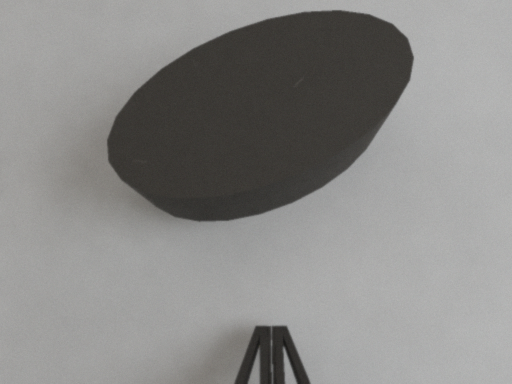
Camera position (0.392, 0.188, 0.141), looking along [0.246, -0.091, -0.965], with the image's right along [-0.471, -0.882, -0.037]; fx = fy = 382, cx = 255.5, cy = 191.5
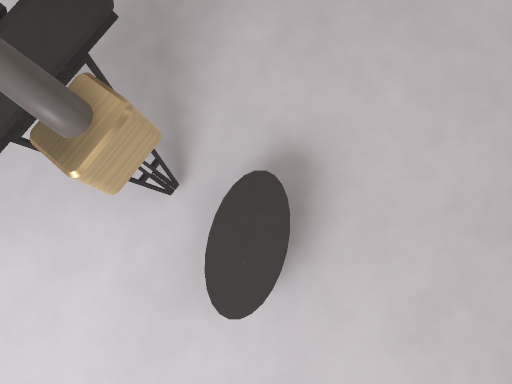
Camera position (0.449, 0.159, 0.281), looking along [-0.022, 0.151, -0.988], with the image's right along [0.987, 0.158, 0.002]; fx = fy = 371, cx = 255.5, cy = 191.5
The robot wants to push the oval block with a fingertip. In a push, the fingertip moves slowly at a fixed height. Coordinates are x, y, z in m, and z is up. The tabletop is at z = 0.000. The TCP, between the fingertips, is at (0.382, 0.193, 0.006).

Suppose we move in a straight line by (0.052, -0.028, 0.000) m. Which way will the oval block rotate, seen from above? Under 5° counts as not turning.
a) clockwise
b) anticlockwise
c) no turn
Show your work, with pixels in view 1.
The push goes from (271, 329) to (269, 160).
In view 1, it goes mostly up.
The center of mass is at (263, 123). Projected to the push's height, it's at (264, 137).
The push's line passes through the center of mass.
Pushing up, through the center of mass, slides it with almost no turn.
Answer: c

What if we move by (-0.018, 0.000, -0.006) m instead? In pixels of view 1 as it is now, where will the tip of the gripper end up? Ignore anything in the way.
(297, 379)

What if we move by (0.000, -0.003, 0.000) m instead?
(277, 325)

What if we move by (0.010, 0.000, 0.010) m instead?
(255, 302)
